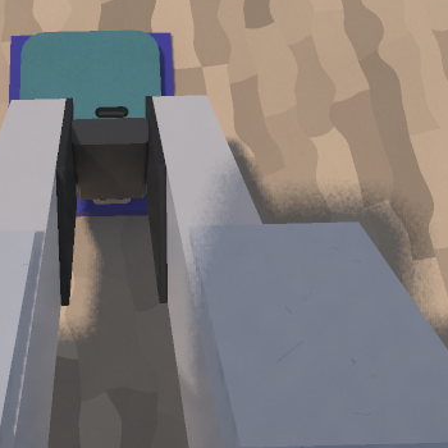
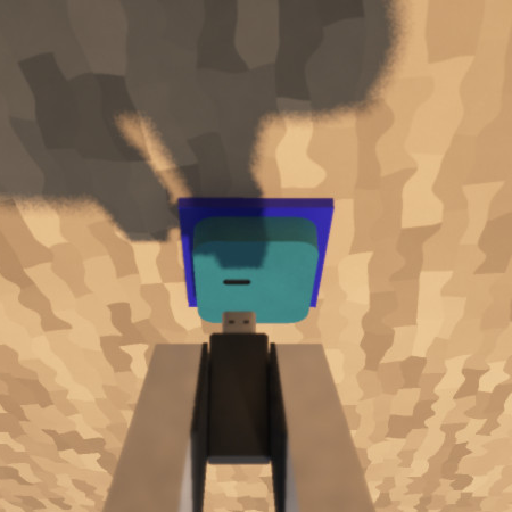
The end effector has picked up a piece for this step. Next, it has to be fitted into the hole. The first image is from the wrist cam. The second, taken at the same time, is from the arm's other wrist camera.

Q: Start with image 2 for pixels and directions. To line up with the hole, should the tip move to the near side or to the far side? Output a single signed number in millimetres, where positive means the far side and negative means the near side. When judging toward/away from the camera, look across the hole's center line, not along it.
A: 35.3
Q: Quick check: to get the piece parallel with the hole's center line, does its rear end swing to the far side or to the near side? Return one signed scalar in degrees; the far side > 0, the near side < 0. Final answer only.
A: 0
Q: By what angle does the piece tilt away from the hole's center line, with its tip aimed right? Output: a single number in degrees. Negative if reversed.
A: 0
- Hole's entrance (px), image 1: [111, 112]
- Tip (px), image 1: [111, 198]
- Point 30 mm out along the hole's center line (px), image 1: [110, 61]
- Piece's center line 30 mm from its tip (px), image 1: [110, 148]
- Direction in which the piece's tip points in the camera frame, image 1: [0.01, 0.44, 0.90]
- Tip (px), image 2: [238, 313]
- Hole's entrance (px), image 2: [236, 282]
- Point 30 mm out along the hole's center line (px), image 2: [236, 365]
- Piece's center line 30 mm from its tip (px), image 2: [238, 425]
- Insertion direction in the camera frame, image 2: [0.00, -0.86, 0.51]
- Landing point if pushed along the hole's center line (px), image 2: [238, 206]
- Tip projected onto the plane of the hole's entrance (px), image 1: [112, 242]
